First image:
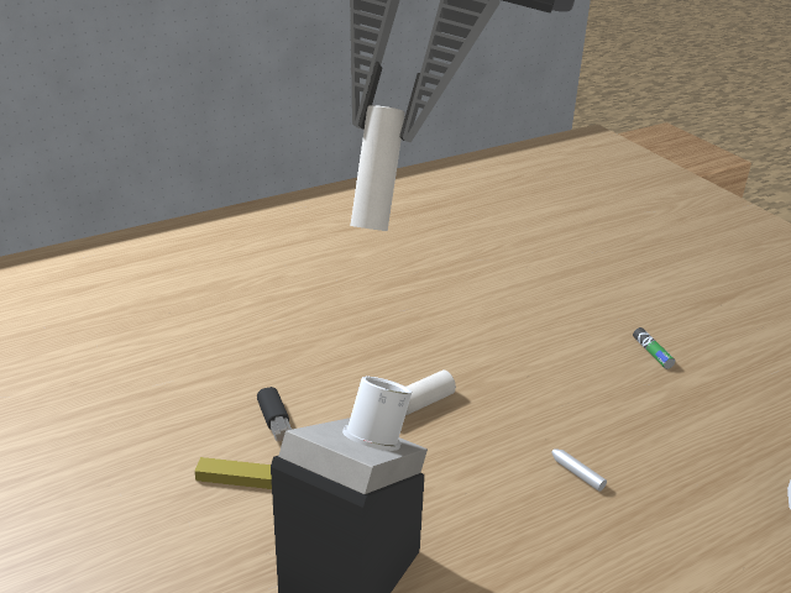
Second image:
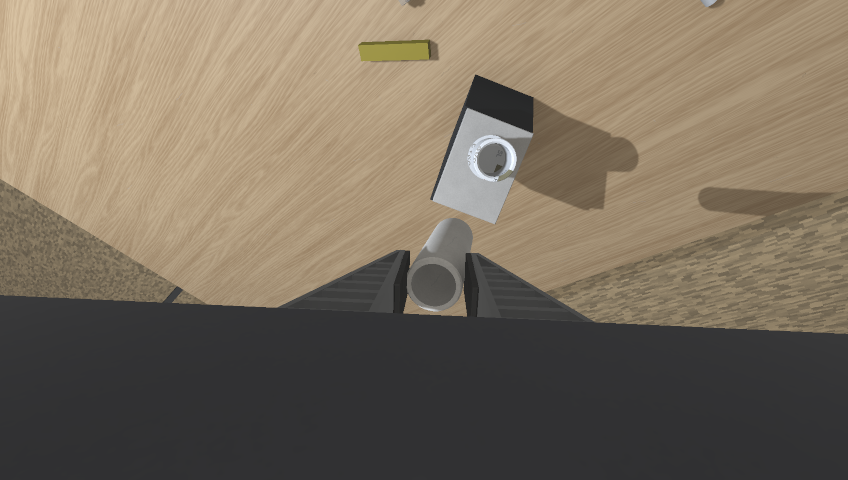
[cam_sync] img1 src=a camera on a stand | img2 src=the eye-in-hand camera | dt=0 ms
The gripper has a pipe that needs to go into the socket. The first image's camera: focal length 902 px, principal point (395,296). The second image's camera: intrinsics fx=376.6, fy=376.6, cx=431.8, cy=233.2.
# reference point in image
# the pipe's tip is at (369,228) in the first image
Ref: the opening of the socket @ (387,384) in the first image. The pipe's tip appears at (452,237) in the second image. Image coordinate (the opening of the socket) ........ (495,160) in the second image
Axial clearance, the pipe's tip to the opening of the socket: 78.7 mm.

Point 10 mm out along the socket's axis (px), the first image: (392,366)
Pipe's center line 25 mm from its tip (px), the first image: (376,178)
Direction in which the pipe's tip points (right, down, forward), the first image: [-0.15, 0.99, 0.09]
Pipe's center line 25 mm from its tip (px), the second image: (446,253)
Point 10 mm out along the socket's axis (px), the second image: (497,161)
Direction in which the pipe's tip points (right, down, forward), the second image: [0.16, -0.25, 0.95]
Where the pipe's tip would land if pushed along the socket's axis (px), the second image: (450,207)
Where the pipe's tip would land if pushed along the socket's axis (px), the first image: (326,378)
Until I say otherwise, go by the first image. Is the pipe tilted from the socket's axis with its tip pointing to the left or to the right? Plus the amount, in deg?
7° right
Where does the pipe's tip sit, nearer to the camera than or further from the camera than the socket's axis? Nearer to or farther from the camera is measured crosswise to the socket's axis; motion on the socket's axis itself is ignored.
Nearer
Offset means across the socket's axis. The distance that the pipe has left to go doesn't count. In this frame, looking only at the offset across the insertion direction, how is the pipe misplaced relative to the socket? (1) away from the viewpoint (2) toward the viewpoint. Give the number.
2
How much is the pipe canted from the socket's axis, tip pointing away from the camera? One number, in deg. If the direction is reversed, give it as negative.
0
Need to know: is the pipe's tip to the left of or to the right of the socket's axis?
Left
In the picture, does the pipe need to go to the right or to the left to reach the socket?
It needs to go to the right.
